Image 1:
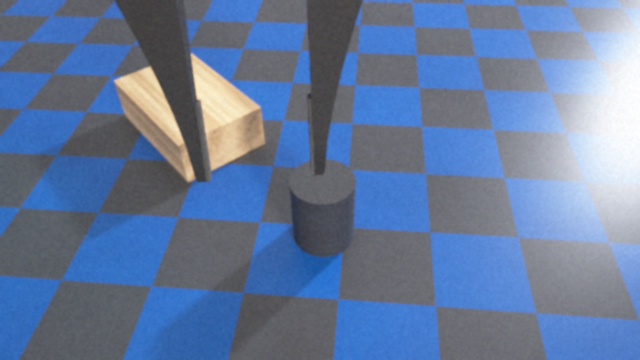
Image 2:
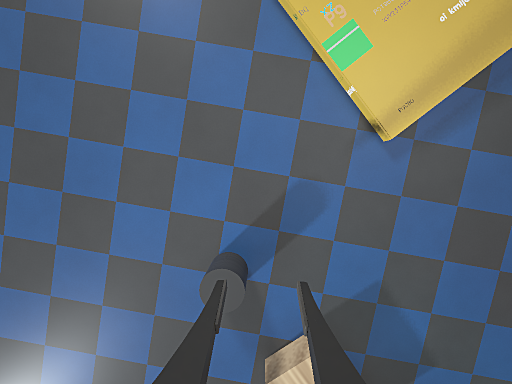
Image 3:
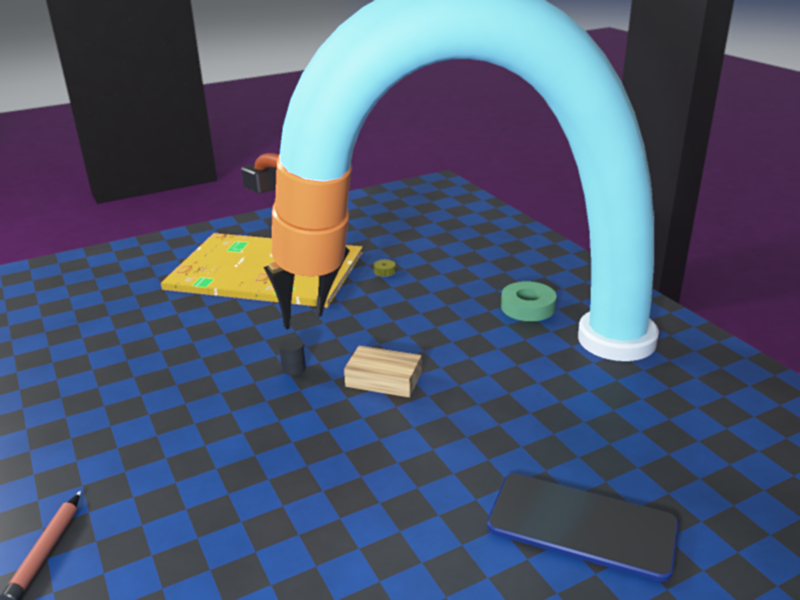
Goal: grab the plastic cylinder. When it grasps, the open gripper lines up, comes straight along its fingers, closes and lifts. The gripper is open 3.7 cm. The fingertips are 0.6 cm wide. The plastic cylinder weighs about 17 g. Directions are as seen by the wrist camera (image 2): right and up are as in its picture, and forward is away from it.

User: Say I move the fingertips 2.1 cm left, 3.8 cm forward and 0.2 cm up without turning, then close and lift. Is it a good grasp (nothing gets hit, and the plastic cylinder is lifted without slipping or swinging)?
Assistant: Yes.

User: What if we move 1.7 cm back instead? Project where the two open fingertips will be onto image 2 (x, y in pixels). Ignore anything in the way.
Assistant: (223, 295) and (302, 297)

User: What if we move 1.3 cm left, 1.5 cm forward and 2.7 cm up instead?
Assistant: (207, 229) and (270, 230)
